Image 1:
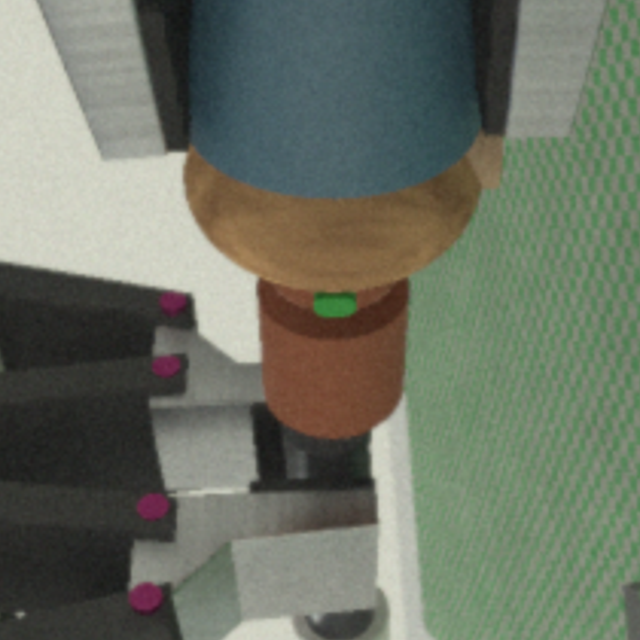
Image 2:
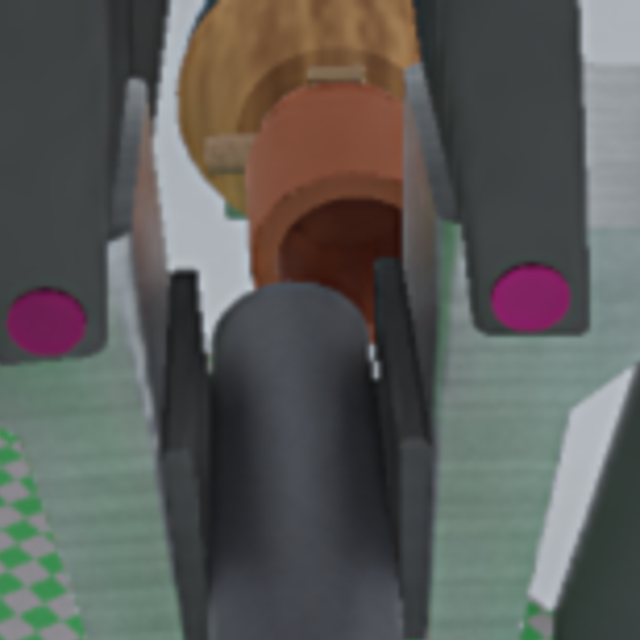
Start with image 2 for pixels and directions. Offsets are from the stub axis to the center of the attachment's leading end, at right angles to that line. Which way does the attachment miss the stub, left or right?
right

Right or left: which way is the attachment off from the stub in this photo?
It's off to the right.

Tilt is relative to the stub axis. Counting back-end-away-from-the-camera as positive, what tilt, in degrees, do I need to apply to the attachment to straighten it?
-2 degrees

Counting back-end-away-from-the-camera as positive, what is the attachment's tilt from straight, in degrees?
2 degrees

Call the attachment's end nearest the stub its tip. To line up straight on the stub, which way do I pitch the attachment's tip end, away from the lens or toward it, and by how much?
Away from the lens, 2°

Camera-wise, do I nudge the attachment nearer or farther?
nearer
